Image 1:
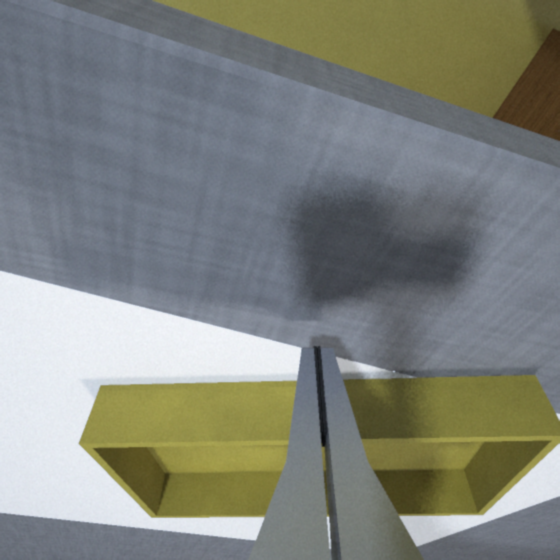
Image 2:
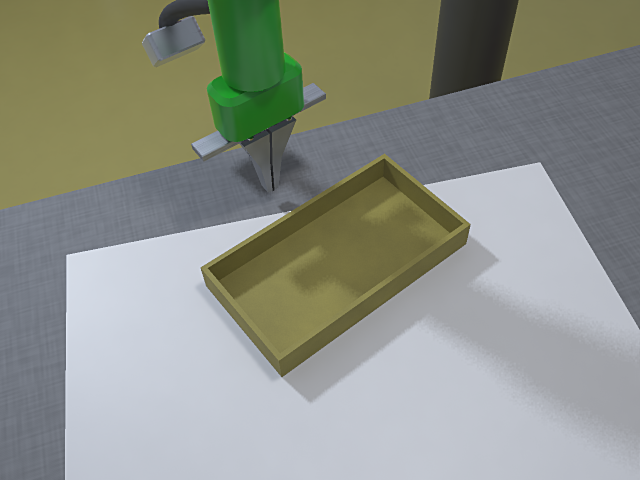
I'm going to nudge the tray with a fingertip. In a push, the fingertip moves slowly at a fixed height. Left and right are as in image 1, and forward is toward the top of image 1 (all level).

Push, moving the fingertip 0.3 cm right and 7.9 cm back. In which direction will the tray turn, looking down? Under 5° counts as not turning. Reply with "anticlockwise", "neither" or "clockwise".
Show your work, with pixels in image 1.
The push goes from (316, 354) to (311, 452).
In image 1, it goes mostly down.
The center of mass is at (313, 446). Projected to the push's height, it's at (314, 462).
The push's line passes through the center of mass.
Pushing down, through the center of mass, slides it with almost no turn.
Answer: neither

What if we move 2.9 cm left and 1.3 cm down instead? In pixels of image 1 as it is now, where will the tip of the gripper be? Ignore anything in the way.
(231, 323)

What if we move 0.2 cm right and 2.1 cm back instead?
(317, 389)
